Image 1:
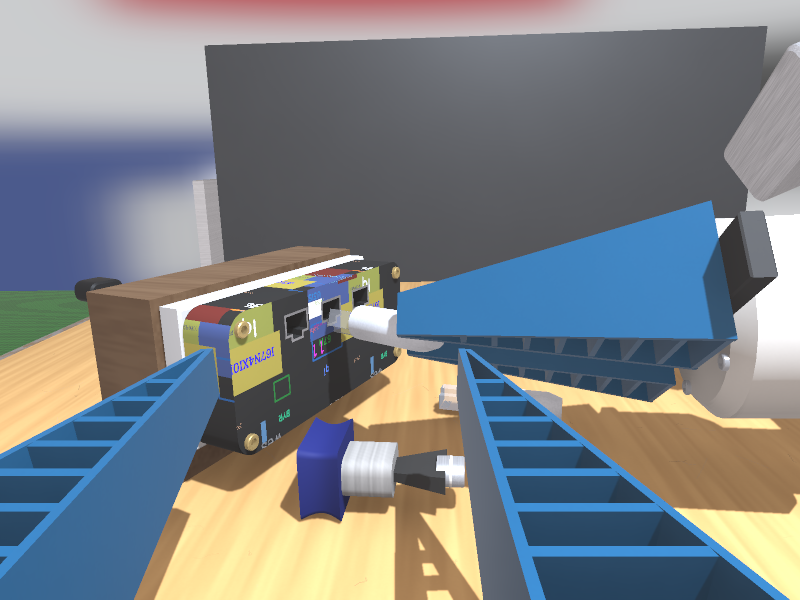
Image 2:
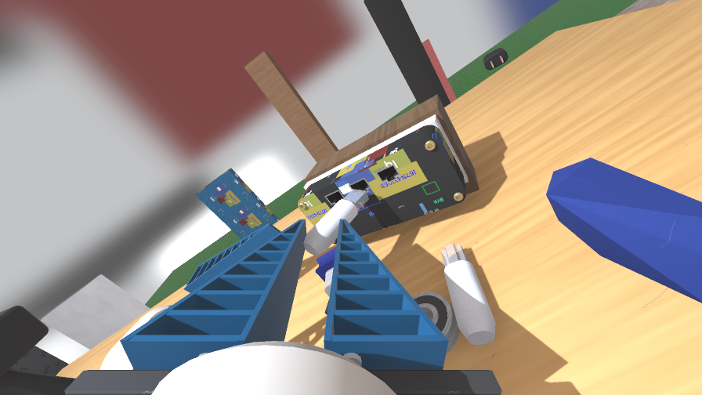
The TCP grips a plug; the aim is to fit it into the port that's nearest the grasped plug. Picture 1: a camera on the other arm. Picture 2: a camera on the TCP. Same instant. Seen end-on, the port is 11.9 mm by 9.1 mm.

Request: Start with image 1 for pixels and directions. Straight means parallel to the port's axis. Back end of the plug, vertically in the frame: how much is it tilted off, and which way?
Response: 2°, down

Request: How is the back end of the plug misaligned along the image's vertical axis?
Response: Tilted down

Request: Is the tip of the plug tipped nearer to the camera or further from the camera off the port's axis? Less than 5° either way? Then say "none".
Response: further

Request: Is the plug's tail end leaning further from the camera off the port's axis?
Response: no

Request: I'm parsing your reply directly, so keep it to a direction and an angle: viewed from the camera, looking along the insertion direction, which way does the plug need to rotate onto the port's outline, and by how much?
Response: counterclockwise 18°

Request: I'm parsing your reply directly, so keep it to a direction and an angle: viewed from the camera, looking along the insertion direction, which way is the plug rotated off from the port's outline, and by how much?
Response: clockwise 18°

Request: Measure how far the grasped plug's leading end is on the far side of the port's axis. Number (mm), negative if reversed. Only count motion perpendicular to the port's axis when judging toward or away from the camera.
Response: 1

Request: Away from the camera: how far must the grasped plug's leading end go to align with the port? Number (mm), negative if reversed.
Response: -1

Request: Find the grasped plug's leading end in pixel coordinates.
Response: [340, 318]

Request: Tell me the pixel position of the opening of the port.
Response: [331, 308]

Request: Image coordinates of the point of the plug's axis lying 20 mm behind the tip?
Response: [371, 324]

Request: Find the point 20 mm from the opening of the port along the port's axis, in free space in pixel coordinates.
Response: [374, 313]

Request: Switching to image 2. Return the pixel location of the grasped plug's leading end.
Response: [360, 193]

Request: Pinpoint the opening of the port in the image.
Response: [359, 186]

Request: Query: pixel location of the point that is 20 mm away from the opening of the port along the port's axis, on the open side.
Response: [352, 203]

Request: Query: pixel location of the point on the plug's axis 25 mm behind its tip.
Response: [339, 217]

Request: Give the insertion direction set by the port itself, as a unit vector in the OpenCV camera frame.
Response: [0.25, -0.57, 0.78]

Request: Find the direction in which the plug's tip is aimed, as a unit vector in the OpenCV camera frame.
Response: [0.56, -0.59, 0.58]

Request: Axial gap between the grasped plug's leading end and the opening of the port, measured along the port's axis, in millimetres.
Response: 4 mm

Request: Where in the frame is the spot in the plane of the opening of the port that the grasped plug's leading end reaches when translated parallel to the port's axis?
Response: [362, 190]

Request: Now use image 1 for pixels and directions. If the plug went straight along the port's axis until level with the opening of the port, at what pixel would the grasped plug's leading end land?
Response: [331, 317]
